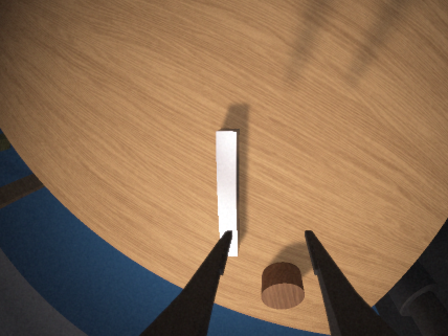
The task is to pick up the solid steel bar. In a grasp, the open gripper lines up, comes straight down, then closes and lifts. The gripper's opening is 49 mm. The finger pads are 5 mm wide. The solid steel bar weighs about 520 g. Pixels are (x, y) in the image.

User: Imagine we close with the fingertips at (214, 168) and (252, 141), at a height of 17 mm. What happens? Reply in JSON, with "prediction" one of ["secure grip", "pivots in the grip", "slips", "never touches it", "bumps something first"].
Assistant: {"prediction": "pivots in the grip"}
